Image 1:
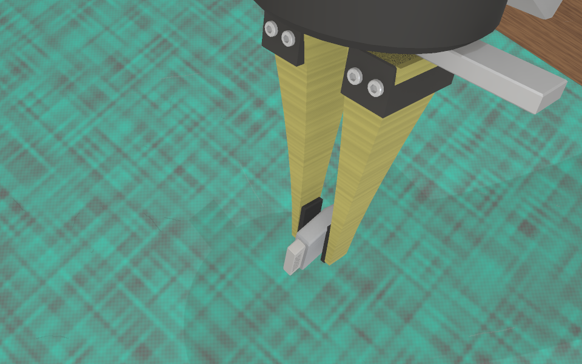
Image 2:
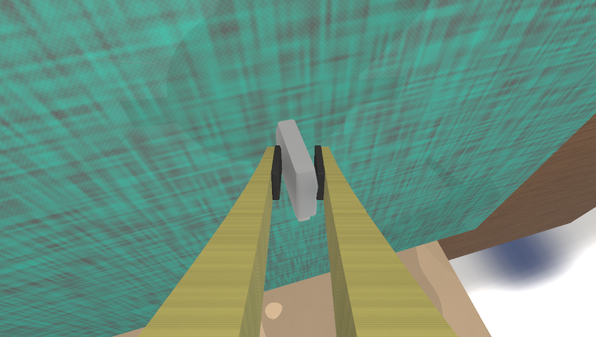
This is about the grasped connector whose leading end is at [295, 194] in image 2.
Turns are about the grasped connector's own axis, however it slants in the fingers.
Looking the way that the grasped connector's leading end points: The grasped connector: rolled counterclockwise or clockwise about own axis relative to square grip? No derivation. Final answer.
counterclockwise
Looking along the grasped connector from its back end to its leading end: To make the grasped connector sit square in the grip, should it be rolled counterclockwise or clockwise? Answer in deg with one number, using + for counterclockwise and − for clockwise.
-16
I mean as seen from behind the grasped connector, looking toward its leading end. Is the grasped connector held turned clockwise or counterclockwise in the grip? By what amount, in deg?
counterclockwise, 16°
